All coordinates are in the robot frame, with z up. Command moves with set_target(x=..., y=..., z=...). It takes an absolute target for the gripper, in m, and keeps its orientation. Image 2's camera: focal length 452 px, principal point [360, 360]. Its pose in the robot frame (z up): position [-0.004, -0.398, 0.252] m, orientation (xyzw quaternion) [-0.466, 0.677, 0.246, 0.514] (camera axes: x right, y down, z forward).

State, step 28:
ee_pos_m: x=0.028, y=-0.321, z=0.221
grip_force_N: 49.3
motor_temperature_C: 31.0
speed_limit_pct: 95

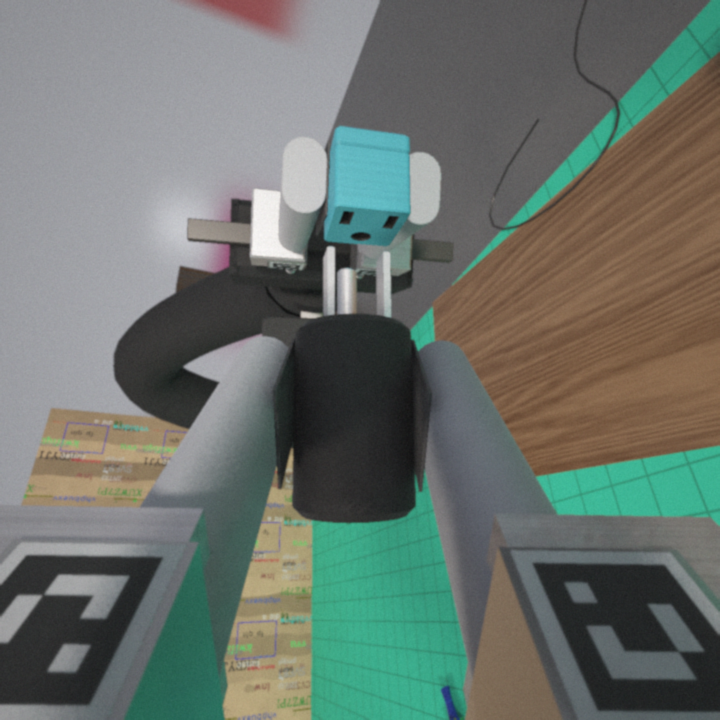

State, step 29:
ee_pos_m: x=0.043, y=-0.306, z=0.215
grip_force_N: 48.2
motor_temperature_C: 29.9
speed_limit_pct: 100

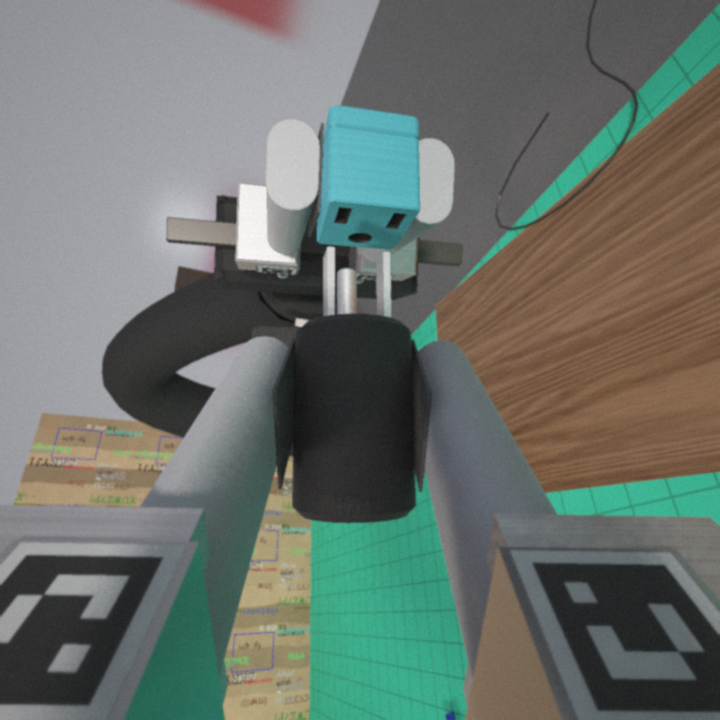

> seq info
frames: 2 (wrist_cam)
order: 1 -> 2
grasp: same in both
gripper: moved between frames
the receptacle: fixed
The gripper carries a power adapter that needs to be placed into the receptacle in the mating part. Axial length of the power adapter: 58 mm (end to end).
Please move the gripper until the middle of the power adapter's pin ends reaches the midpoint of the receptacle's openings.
set_target(x=0.052, y=-0.310, z=0.213)
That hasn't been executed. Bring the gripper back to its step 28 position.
set_target(x=0.028, y=-0.321, z=0.221)
